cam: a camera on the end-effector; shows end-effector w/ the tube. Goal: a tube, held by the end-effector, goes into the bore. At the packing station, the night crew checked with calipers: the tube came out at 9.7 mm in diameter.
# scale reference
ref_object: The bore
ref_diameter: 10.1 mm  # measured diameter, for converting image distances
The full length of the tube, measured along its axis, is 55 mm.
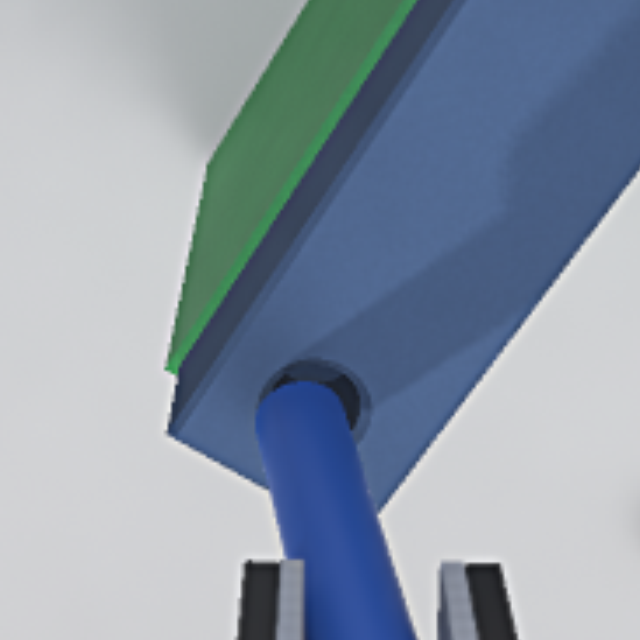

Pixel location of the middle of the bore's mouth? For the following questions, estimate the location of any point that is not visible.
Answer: (314, 411)
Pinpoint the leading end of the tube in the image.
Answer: (299, 420)
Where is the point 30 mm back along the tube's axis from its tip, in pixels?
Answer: (349, 600)
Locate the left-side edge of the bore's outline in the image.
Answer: (267, 410)
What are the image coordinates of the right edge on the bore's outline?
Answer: (361, 411)
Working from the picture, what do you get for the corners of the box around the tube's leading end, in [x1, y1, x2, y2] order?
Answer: [255, 381, 344, 457]
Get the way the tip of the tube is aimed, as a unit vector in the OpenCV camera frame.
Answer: [-0.10, -0.56, 0.82]
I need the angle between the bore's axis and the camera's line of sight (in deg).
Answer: 26°
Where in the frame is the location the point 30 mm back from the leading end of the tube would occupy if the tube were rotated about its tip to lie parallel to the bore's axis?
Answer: (296, 568)
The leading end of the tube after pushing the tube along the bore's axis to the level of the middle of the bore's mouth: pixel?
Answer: (299, 410)
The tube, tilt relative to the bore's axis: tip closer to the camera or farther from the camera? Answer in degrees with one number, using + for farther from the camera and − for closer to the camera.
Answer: -7
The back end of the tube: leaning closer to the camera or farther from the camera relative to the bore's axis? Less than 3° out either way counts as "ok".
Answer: Farther
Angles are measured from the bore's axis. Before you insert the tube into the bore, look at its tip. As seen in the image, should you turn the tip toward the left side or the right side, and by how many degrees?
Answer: The right side, 9 degrees
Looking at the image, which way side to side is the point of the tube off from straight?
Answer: Left
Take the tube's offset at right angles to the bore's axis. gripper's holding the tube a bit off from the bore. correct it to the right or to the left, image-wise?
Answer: to the right
